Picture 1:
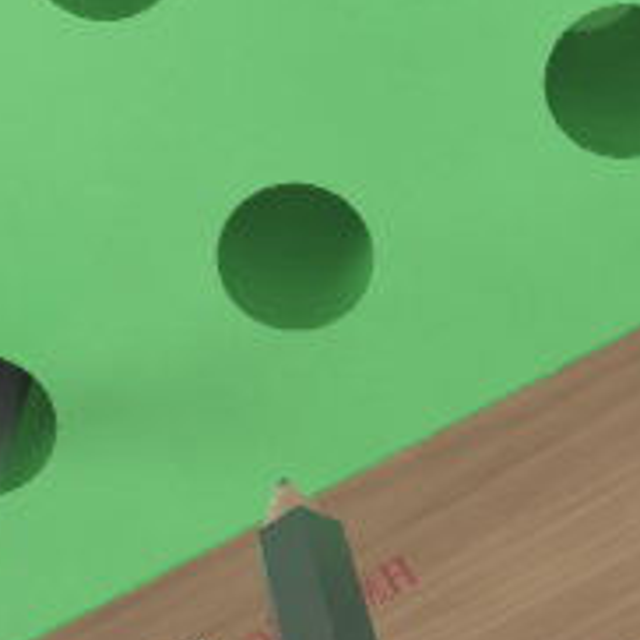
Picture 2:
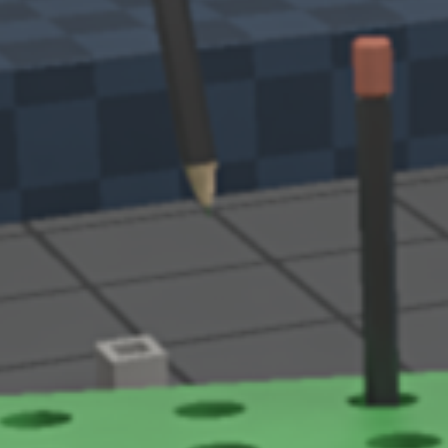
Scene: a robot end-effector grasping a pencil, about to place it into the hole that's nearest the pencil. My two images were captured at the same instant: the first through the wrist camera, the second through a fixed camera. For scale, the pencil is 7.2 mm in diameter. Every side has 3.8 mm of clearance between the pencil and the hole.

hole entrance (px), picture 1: x=295, y=257
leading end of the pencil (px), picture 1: x=283, y=481
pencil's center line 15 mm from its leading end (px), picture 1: x=308, y=578
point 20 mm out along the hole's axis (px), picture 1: x=289, y=345
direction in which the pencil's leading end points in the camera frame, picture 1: [-0.13, -0.25, 0.96]
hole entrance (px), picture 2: x=209, y=409
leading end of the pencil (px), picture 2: x=209, y=217
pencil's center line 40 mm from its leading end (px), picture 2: x=173, y=17
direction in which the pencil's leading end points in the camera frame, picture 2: [0.17, 0.97, 0.18]
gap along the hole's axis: 39 mm
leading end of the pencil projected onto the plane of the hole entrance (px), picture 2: x=217, y=406
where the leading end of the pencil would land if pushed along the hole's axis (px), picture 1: x=294, y=289
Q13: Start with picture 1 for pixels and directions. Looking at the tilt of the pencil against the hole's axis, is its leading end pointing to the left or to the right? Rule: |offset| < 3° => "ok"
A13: left
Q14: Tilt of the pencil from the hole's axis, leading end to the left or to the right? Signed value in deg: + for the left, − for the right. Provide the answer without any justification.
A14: 9
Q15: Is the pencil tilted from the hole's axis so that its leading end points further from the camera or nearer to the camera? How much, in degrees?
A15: further, 1°
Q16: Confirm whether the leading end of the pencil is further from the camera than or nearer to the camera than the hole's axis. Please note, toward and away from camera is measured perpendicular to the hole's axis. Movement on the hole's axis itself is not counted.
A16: further
